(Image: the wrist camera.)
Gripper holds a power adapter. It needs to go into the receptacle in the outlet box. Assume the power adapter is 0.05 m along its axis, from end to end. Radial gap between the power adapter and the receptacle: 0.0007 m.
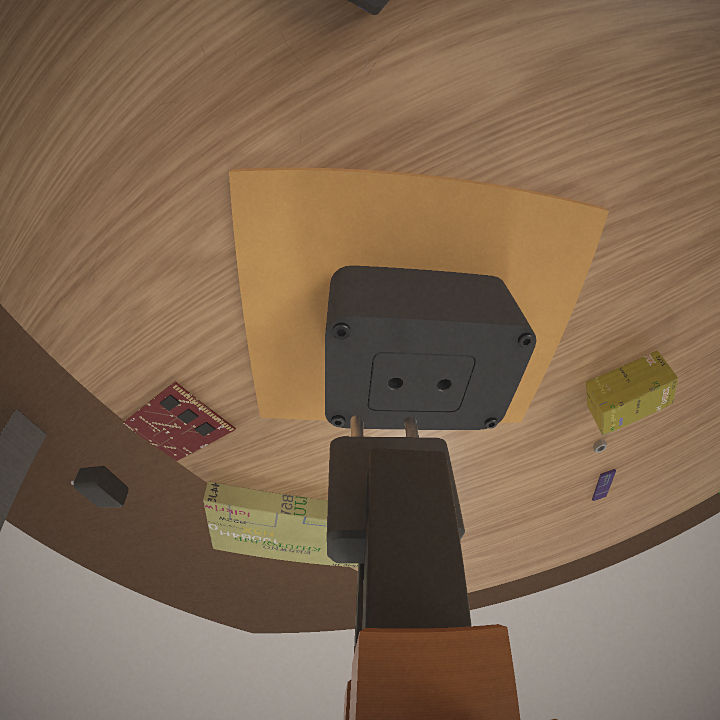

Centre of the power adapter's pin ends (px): x=383, y=419
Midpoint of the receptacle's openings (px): x=420, y=384
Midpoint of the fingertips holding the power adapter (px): x=397, y=502
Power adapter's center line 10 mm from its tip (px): x=385, y=440
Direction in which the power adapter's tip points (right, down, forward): [-0.02, -0.62, 0.78]
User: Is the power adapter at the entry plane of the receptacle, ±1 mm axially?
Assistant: No
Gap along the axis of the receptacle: 15 mm
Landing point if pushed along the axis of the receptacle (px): x=381, y=390
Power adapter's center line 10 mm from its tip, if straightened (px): x=385, y=441
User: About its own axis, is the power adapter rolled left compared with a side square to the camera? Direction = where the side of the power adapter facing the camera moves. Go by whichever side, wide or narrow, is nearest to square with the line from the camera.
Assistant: No
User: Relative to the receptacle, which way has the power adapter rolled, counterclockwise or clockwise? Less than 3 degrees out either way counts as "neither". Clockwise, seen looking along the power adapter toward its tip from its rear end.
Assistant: neither
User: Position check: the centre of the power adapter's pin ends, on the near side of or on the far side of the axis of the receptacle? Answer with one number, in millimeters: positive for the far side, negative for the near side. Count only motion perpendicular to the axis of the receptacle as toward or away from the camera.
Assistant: 0
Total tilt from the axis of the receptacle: 2 degrees
